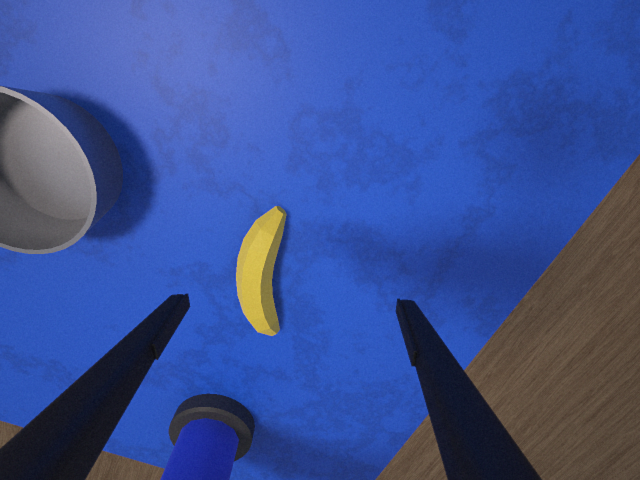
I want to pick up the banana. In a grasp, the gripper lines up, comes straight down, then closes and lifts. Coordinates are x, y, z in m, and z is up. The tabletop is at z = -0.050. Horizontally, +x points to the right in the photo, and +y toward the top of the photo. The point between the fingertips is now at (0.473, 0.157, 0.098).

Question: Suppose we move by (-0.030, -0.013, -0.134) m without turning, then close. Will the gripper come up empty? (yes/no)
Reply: yes

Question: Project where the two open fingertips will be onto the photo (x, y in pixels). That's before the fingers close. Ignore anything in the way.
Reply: (213, 220) and (327, 222)
